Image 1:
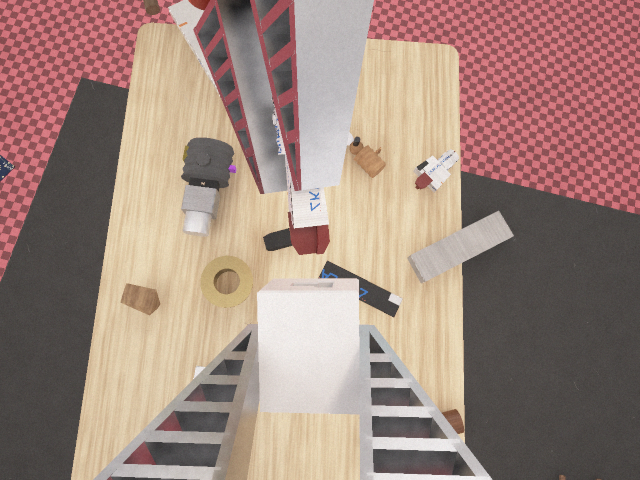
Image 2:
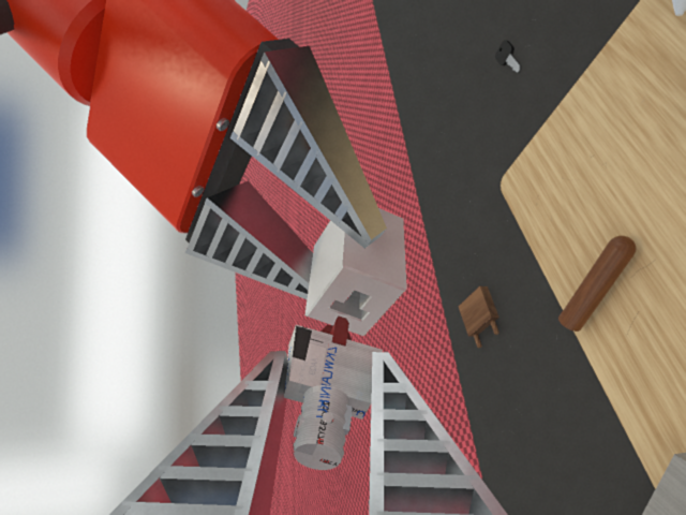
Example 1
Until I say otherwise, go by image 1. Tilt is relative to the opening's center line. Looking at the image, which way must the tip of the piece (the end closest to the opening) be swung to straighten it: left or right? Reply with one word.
left

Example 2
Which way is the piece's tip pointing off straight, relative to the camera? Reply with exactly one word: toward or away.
away

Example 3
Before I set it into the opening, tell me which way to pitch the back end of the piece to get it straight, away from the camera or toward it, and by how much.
Away from the camera by 5.6°

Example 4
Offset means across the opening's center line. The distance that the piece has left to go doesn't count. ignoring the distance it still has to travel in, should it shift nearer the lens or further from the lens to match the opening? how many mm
further from the lens, 5.0 mm
